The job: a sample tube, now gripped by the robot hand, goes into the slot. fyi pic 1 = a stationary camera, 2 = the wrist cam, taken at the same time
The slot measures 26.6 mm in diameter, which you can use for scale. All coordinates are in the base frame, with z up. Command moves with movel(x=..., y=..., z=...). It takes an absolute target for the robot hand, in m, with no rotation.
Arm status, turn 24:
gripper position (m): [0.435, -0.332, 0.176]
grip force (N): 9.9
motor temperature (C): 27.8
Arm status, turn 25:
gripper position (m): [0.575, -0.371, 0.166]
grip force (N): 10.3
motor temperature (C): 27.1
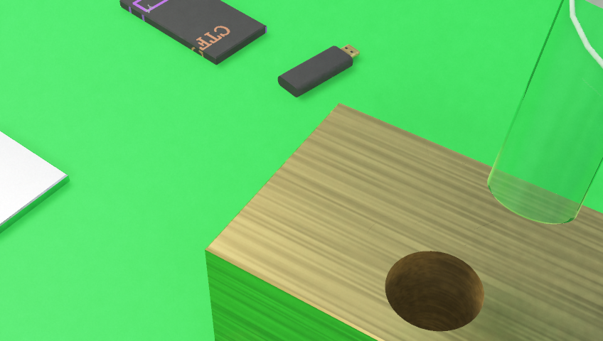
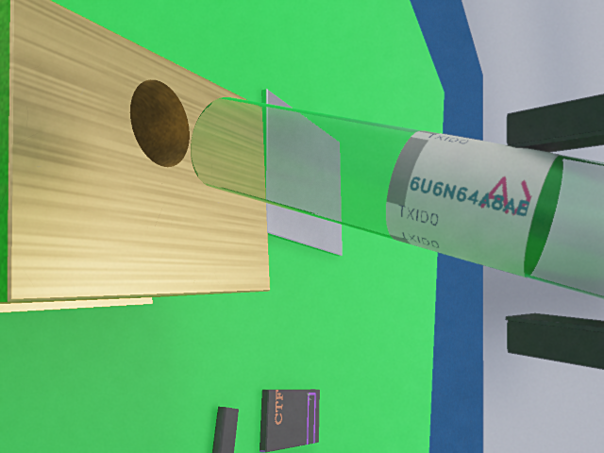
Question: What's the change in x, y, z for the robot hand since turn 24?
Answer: [0.140, -0.039, -0.010]
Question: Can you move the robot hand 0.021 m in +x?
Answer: movel(x=0.596, y=-0.371, z=0.166)
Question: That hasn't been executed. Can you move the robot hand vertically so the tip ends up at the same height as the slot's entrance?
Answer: movel(x=0.575, y=-0.371, z=0.134)
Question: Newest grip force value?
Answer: 10.3 N
